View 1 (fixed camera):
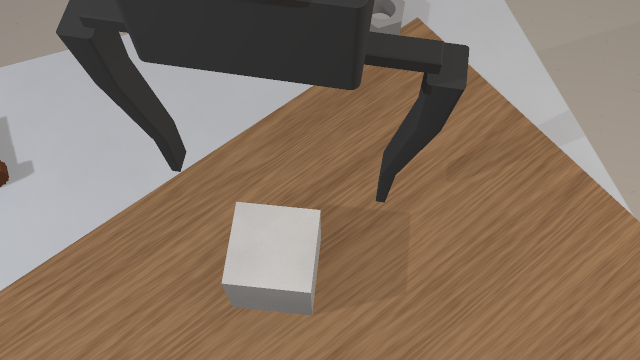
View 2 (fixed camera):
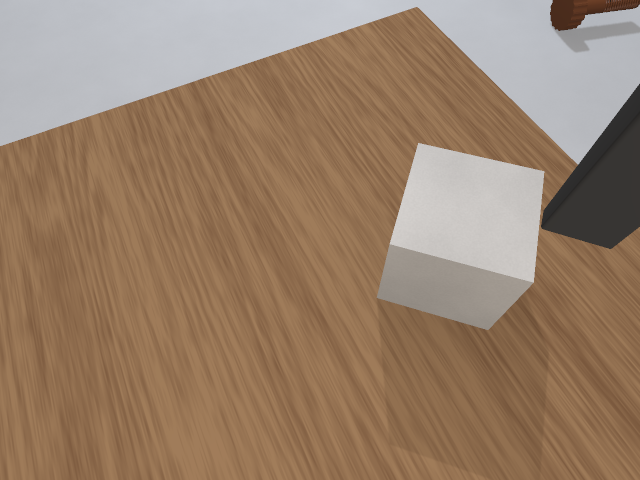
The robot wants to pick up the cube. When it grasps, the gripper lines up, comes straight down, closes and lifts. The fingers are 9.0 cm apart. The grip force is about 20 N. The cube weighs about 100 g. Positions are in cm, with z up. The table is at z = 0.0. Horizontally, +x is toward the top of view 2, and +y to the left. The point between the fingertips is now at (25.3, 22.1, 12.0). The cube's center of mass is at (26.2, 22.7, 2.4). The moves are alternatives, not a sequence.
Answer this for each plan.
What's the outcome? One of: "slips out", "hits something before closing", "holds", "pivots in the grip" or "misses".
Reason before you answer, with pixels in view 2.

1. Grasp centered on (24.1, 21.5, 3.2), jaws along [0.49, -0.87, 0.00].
Open fingertips: (398, 335) and (588, 225)
Their height above the table: 3.2 cm
Way in: clear.
The fingers overlap it by 1.6 cm from their tips.
They meet a corner or a slope.
That's too steep for friction to hold.
Answer: slips out

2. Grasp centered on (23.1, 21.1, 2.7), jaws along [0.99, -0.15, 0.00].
Open fingertips: (520, 439) and (505, 208)
Their height above the table: 2.7 cm
Way in: a finger hits the cube at (509, 174).
Answer: hits something before closing

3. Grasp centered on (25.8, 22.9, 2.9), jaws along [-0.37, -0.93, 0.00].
Open fingertips: (346, 207) and (571, 278)
Their height above the table: 2.9 cm
Way in: clear.
The fingers overlap it by 1.9 cm from their tips.
Width at the pads: 4.8 cm
Once gripped, the pads press on it head-on.
Weight: about 100 g
Center of mass: (454, 239), 0.5 cm horizontally from the middle of where it's gripped
The pads can hold that.
Answer: holds

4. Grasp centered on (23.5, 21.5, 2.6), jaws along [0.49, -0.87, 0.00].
Open fingertips: (400, 359) and (588, 248)
Their height above the table: 2.6 cm
Way in: clear.
The fingers overlap it by 2.2 cm from their tips.
They meet a corner or a slope.
That's too steep for friction to hold.
Answer: slips out
